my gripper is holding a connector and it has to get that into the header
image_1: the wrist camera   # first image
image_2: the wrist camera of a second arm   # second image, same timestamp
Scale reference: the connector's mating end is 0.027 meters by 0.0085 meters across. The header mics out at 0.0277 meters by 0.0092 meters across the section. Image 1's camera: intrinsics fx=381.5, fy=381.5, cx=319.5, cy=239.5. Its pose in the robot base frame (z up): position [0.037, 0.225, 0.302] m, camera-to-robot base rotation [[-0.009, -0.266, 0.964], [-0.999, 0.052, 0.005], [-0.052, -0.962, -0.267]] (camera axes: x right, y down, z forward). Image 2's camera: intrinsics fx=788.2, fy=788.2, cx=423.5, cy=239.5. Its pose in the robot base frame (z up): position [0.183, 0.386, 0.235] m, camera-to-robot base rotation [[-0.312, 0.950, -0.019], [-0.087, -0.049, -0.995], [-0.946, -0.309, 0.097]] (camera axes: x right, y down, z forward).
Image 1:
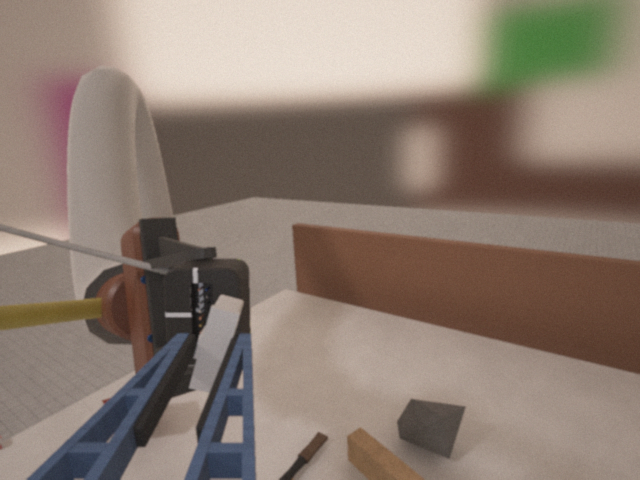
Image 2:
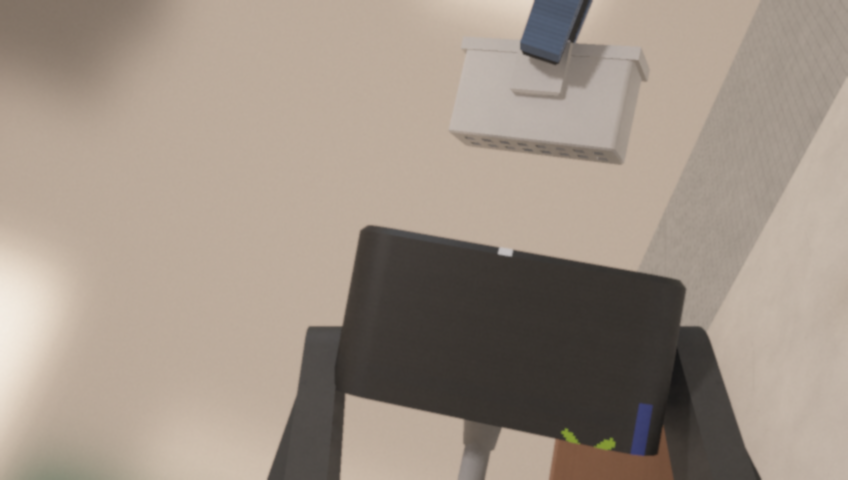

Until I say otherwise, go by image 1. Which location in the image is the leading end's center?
[222, 331]
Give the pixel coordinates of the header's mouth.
[202, 316]
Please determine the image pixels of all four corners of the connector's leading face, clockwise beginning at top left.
[220, 294], [244, 300], [224, 368], [201, 362]
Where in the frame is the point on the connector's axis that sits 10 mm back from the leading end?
[217, 343]
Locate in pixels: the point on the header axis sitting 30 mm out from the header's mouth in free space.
[174, 346]
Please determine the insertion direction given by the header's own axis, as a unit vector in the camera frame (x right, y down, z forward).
[0.00, -0.13, 0.99]
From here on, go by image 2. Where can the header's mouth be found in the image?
[513, 253]
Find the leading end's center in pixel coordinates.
[534, 148]
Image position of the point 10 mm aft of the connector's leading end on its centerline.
[547, 87]
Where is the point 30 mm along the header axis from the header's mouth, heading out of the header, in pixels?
[550, 45]
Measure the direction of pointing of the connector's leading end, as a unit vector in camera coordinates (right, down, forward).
[-0.22, 0.97, -0.09]
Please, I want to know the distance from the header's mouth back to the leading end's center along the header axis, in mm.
17.3 mm
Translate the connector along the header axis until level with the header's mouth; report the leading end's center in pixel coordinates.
[514, 256]
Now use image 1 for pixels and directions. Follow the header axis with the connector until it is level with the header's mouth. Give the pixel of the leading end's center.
[233, 316]
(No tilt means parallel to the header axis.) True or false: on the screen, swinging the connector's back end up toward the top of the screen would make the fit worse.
False
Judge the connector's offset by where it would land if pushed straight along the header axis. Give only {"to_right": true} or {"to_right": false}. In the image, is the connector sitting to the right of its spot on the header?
{"to_right": true}
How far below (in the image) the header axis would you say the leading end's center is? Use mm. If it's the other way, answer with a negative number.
-0.1
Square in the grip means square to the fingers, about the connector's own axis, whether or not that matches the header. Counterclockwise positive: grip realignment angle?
+17°
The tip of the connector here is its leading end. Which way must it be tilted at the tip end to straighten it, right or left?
right
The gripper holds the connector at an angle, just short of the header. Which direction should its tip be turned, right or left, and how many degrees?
Right, 4 degrees
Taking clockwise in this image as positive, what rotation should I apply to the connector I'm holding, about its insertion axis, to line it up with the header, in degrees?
-17°
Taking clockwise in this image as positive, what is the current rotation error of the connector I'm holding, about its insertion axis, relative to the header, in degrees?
+17°
